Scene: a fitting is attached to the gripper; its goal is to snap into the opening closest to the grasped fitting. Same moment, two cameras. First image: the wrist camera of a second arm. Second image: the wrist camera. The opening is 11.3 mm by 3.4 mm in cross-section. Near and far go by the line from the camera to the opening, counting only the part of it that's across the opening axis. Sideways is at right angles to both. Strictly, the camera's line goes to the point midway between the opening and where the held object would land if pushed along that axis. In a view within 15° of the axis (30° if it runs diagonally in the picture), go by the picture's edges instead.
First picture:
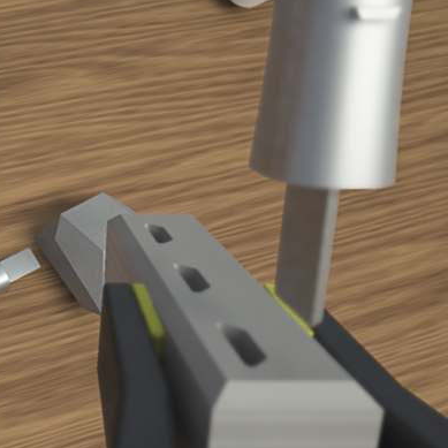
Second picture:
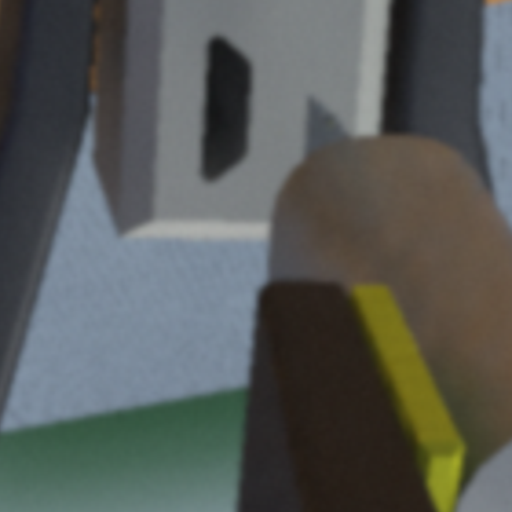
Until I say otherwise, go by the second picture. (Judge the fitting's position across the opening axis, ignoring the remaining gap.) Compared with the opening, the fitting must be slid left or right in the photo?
Left
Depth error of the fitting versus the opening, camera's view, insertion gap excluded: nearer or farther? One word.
farther
